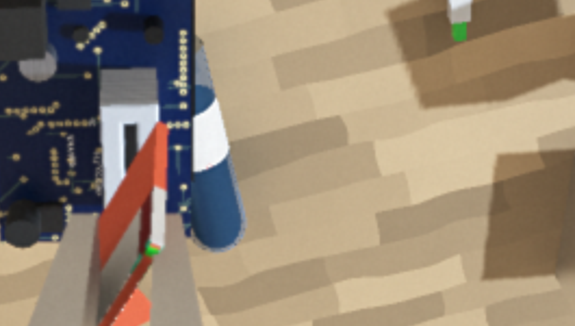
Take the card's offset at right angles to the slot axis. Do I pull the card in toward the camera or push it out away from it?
Push it out away from the camera, 8.8 mm.

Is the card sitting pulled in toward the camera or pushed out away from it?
Pulled in toward the camera, 8.8 mm.

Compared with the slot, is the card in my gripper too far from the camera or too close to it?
It's too close to the camera.

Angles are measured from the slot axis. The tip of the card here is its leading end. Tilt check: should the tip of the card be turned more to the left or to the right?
left

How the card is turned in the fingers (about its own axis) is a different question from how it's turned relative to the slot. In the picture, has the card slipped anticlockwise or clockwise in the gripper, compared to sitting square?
clockwise

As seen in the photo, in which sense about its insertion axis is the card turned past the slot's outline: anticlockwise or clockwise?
clockwise
